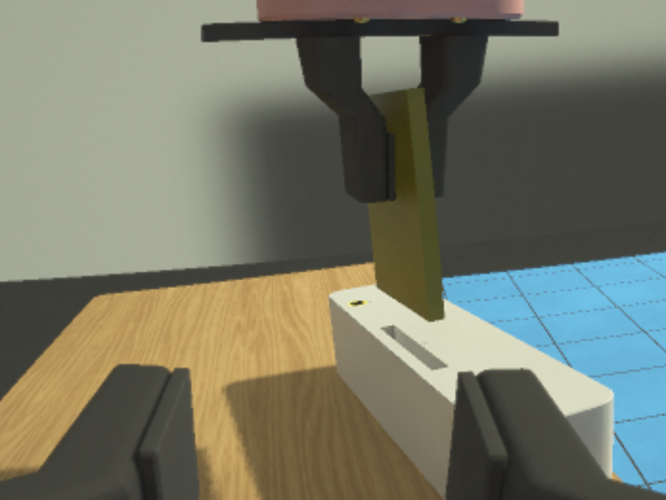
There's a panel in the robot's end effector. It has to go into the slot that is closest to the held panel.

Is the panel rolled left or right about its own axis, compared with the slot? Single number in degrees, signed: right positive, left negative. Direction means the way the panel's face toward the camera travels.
0
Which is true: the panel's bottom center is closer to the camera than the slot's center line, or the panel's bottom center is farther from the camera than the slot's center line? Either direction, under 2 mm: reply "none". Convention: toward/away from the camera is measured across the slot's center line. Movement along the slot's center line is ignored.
none
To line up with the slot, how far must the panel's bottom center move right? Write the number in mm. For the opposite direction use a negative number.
0.0
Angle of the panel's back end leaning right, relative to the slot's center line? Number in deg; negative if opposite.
0
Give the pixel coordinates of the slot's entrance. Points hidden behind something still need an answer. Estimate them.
[411, 345]
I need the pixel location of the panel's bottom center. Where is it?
[407, 302]
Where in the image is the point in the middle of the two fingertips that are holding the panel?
[394, 193]
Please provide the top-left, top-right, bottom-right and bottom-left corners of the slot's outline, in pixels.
[379, 327], [394, 324], [449, 366], [432, 370]
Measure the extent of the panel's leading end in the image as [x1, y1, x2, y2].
[376, 285, 445, 322]
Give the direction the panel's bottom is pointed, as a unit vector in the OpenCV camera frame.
[0.11, 0.99, 0.10]
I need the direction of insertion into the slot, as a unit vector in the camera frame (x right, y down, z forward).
[0.11, 0.99, 0.10]
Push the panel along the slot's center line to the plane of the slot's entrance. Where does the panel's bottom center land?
[411, 345]
